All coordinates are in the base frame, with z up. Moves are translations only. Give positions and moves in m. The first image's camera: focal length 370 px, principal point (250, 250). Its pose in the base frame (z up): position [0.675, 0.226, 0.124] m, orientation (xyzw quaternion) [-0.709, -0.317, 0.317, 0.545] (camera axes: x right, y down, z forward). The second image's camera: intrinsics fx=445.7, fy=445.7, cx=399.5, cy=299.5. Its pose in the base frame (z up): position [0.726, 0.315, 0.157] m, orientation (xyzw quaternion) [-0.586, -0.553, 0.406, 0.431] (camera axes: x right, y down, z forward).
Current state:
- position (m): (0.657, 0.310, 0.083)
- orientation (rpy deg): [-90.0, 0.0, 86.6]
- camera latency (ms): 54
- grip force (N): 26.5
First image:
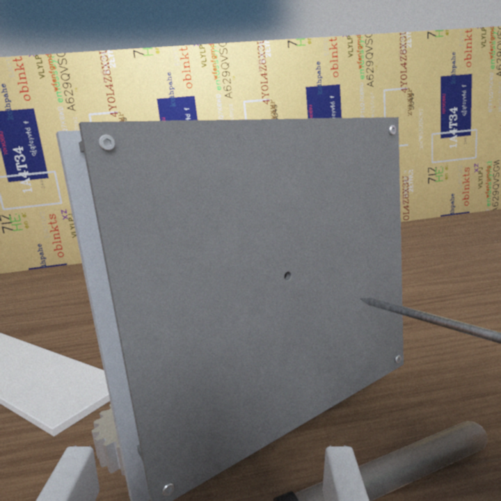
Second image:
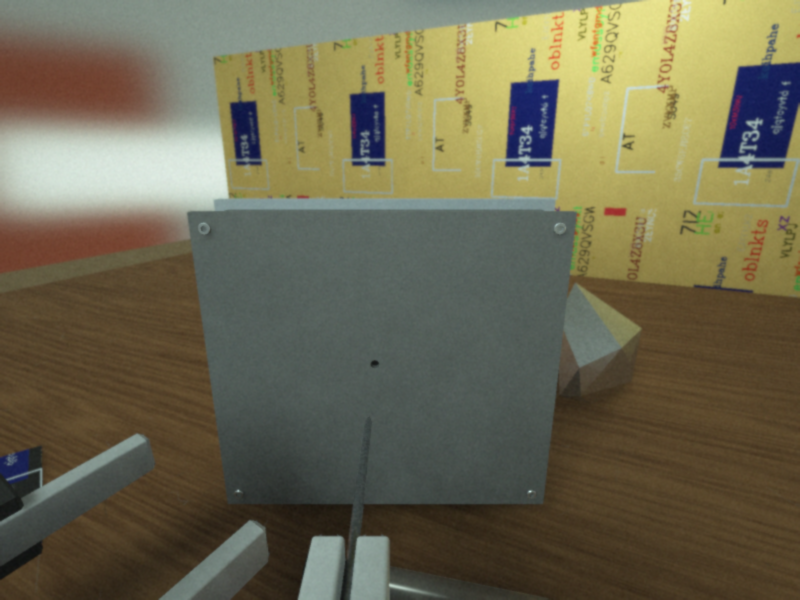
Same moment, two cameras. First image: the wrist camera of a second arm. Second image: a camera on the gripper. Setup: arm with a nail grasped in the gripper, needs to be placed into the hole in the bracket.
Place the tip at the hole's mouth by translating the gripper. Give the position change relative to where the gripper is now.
(-0.034, 0.002, 0.001)

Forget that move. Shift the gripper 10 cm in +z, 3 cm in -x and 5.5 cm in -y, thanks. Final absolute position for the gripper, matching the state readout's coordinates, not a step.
(0.627, 0.255, 0.183)
